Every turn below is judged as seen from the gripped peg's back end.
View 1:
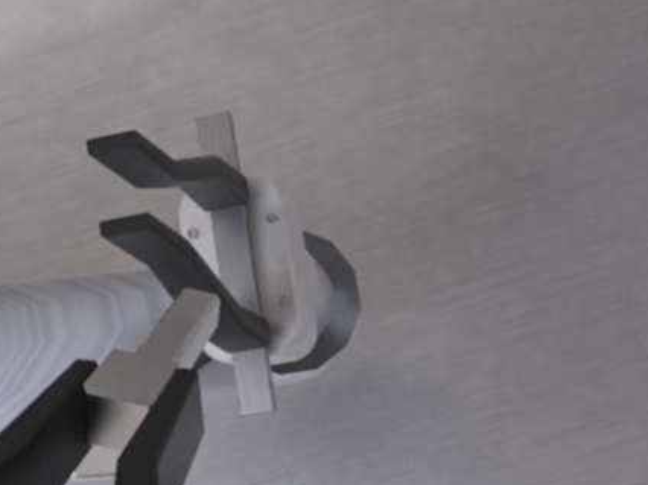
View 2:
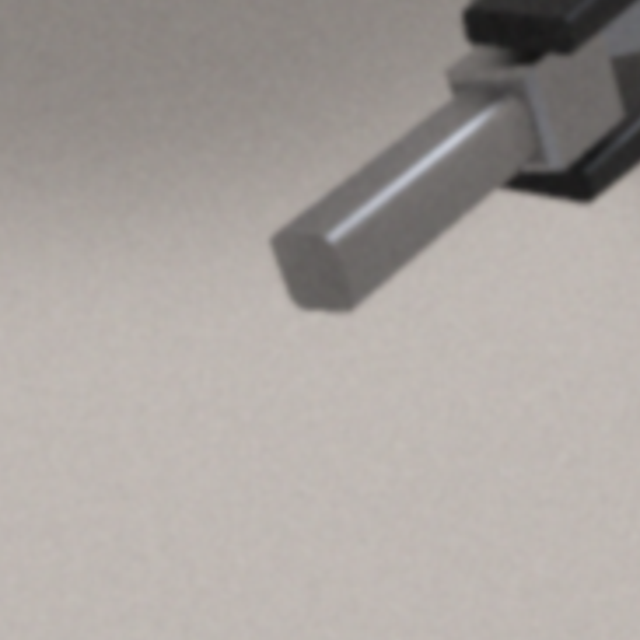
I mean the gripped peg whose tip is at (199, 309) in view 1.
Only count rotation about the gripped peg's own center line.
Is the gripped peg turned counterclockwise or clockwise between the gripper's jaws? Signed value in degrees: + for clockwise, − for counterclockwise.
9
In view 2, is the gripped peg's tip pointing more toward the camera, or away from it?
toward
